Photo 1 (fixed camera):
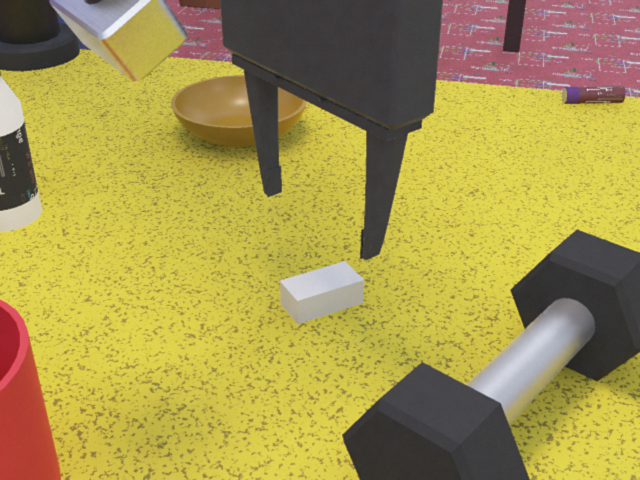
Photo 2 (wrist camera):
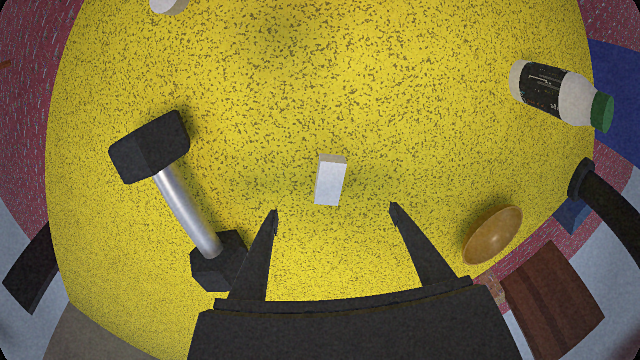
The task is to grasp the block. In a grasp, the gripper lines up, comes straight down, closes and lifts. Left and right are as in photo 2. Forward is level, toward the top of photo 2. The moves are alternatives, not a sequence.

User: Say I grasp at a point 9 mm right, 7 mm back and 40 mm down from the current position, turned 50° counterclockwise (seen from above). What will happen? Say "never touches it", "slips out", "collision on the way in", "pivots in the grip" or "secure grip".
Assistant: slips out

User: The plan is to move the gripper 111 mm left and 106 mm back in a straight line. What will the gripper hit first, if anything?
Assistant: The dumbbell

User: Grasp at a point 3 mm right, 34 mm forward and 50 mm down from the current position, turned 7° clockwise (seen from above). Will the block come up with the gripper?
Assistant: No.

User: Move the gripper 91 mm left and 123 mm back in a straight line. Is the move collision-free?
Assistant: No

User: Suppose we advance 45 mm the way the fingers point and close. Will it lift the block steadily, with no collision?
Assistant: Yes.

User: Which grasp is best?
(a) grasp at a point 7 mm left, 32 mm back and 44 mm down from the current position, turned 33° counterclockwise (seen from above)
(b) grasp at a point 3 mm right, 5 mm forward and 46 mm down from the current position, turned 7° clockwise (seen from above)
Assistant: (b)
